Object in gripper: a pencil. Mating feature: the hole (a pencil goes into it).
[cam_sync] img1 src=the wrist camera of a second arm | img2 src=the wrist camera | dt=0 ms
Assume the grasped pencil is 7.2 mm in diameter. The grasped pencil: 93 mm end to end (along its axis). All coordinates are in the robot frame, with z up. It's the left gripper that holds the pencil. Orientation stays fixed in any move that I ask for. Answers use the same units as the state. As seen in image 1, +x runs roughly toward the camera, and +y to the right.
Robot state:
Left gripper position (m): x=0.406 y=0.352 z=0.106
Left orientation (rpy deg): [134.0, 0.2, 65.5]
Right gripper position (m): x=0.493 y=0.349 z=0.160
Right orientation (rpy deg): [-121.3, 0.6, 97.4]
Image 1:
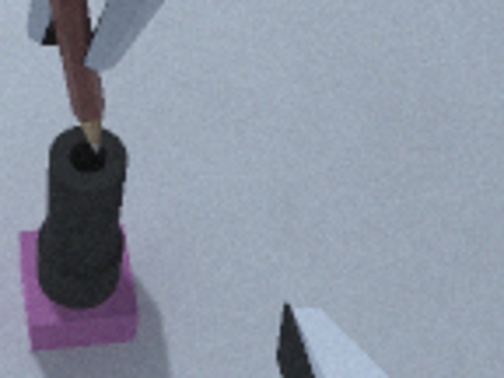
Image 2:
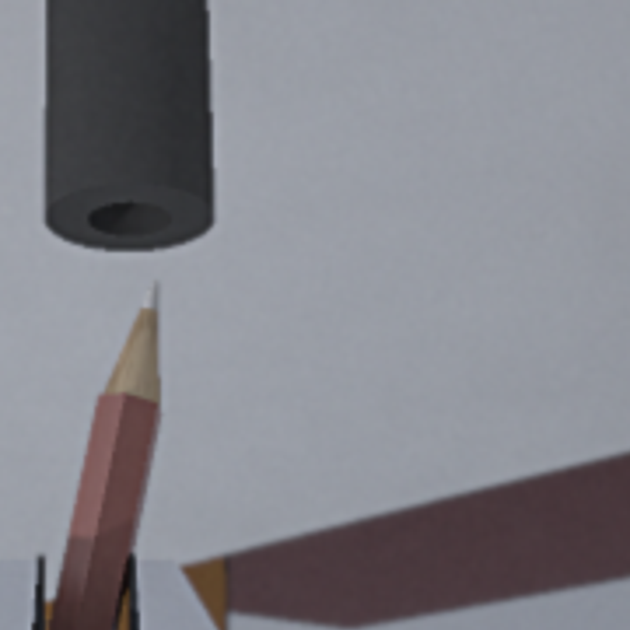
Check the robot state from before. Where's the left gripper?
x=0.406 y=0.352 z=0.106
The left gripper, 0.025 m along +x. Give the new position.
x=0.431 y=0.352 z=0.106
